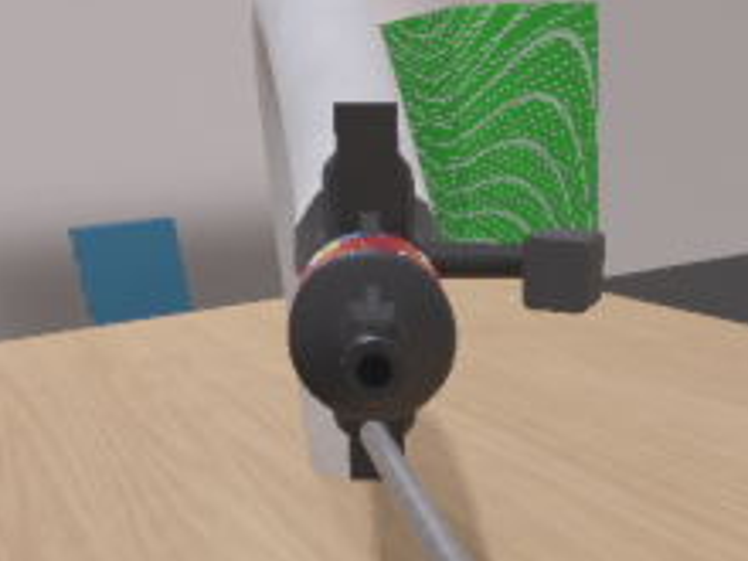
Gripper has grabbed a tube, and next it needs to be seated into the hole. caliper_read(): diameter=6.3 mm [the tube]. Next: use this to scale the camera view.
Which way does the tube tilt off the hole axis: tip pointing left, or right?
left
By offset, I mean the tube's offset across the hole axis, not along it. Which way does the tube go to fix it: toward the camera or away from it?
Toward the camera, 12.7 mm.
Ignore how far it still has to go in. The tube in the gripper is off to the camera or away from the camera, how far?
Away from the camera, 12.7 mm.
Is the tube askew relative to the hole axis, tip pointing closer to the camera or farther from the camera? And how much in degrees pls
0°
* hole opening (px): (374, 371)
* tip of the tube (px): (373, 433)
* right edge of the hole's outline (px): (393, 370)
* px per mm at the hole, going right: 4.2
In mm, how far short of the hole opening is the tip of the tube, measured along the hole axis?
Hard to tell when looking along the axis: roughly 3 to 28 mm. A side view would help.
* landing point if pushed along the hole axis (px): (373, 423)
